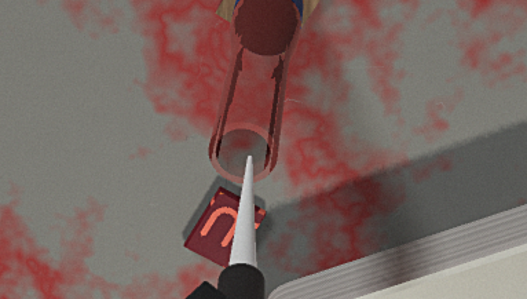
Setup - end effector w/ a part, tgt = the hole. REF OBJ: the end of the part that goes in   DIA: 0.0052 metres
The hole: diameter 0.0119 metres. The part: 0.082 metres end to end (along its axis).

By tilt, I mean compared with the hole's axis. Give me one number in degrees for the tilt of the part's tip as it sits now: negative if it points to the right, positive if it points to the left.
+2°
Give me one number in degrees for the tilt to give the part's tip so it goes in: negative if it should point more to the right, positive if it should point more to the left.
-2°
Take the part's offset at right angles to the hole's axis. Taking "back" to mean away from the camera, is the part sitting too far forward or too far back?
too far forward
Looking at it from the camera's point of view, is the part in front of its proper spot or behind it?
front
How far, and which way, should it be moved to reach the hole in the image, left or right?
1.6 mm left
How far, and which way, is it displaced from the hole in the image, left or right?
1.6 mm right
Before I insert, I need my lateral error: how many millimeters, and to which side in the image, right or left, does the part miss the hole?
1.6 mm, right
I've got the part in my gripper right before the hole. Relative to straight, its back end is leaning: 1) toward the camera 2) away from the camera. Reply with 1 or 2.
1
